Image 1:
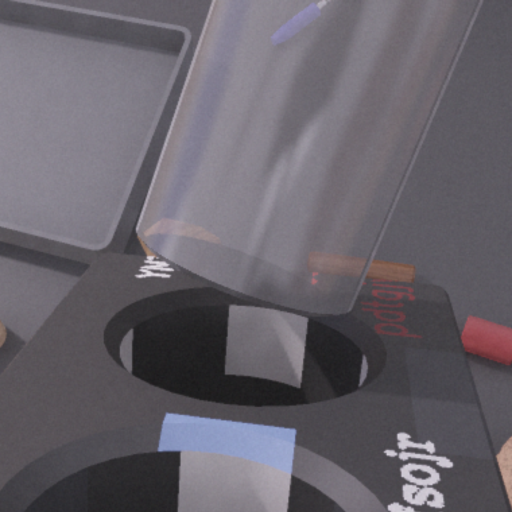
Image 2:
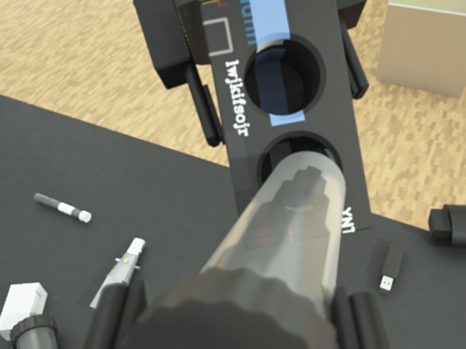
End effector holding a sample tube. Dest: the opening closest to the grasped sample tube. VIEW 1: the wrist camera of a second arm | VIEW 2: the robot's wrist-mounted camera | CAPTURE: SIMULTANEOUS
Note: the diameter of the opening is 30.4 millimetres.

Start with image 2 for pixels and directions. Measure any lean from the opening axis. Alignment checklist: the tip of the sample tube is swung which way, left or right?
right
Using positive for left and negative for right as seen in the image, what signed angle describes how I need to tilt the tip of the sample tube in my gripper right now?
14°
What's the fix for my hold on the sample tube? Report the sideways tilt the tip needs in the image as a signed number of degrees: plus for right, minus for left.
-14°
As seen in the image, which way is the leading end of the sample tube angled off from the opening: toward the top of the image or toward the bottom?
top
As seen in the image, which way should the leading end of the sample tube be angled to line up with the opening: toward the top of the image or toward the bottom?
bottom
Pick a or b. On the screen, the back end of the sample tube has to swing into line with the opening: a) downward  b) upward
b
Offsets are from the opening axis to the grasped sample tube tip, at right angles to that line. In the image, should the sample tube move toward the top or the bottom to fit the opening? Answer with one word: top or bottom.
top
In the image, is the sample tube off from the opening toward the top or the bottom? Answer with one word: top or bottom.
bottom
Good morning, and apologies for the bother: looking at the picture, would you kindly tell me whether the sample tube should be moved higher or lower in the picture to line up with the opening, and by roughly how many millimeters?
Higher, by 5 mm
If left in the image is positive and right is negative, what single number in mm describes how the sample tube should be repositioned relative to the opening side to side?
+2 mm
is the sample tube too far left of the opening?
no
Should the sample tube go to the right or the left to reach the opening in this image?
The left
